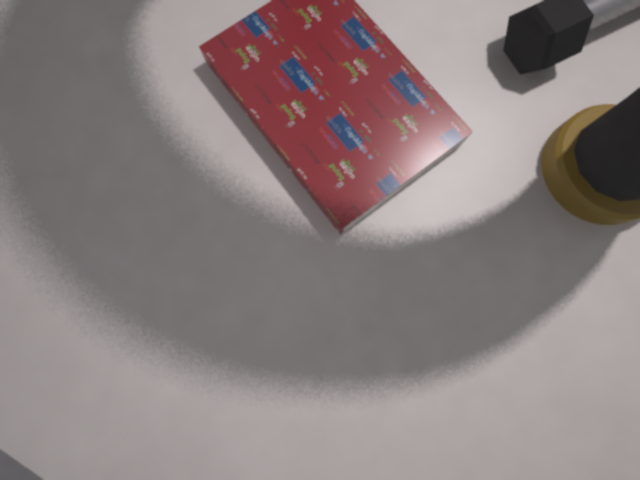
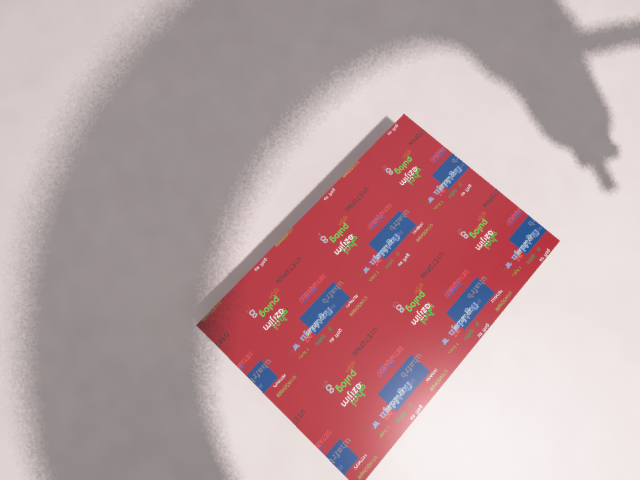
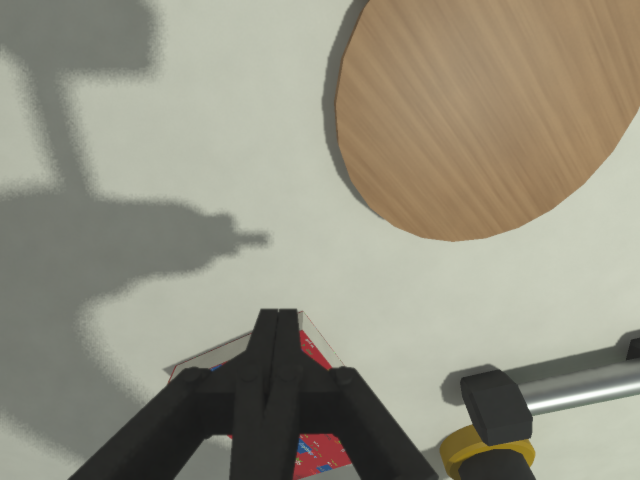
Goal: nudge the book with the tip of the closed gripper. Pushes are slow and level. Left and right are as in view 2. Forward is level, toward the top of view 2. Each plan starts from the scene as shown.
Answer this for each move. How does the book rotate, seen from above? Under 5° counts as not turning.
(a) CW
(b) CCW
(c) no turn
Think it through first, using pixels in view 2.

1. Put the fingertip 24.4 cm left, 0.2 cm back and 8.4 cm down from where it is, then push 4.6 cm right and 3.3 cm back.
Center of mass: [380, 283]
Path: [267, 205] to [340, 256]
The line of the push goes through the center of mass.
That leaves almost no lever to turn it.
Answer: c

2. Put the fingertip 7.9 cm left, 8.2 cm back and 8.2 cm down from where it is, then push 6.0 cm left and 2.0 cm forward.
Center of mass: [380, 283]
Path: [542, 333] to [439, 299]
Looking along the push, its line passes 0.3 cm right of the center of mass.
That leaves almost no lever to turn it.
Answer: c
